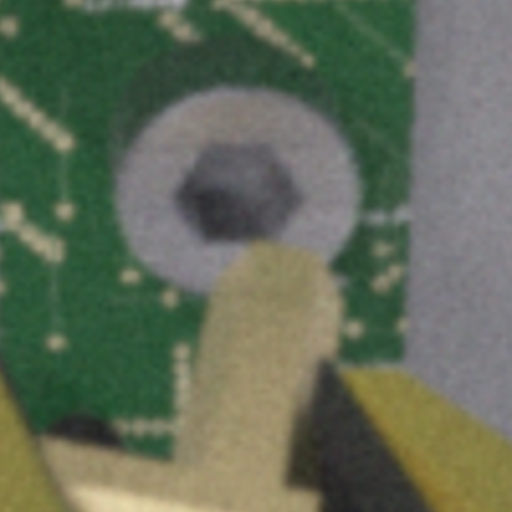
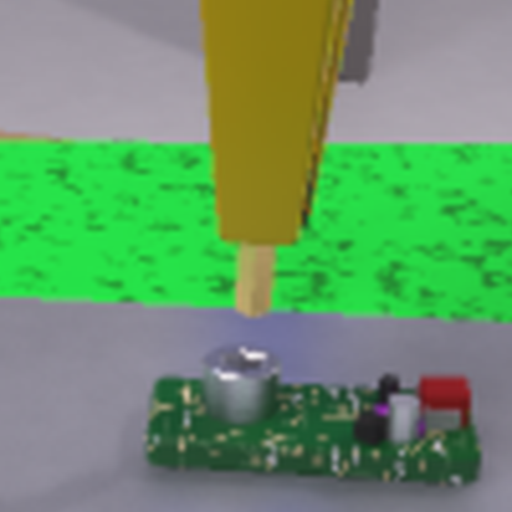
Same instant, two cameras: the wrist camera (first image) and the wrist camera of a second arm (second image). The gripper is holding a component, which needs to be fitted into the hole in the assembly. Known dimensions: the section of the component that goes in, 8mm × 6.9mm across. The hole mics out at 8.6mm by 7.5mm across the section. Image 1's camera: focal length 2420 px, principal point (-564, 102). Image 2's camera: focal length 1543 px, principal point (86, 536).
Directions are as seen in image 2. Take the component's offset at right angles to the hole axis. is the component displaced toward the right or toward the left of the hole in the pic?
toward the right
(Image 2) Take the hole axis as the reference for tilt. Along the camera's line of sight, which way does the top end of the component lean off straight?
Toward the camera
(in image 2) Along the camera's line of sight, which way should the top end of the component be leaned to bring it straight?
Away from the camera
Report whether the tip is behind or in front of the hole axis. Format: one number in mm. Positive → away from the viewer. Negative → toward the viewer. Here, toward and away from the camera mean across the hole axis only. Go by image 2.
1.6
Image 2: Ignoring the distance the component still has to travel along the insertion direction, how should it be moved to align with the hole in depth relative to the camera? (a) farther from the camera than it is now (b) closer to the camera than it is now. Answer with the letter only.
b
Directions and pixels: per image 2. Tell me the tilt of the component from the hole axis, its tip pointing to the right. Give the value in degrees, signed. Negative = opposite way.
0
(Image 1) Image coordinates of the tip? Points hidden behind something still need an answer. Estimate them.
(279, 288)
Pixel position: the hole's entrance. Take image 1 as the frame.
(237, 198)
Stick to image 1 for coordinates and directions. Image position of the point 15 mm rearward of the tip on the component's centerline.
(257, 403)
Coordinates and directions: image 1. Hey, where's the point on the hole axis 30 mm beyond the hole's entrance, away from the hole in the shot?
(288, 418)
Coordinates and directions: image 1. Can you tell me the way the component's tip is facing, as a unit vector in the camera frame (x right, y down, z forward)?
[0.38, -0.39, 0.84]
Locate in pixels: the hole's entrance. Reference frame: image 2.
(242, 360)
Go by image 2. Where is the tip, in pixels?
(252, 308)
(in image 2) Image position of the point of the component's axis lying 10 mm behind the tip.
(256, 265)
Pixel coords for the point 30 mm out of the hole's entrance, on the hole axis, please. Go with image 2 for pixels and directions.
(252, 221)
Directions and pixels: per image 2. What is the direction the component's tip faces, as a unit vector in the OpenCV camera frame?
[0.00, 0.74, 0.67]
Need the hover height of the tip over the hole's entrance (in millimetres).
11.1 mm
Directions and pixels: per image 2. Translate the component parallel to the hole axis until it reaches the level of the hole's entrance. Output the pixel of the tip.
(249, 357)
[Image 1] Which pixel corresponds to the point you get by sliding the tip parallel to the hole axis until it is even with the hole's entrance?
(260, 215)
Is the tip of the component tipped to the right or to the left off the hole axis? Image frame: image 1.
right
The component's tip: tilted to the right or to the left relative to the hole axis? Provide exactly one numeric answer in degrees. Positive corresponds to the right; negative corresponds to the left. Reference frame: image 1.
11
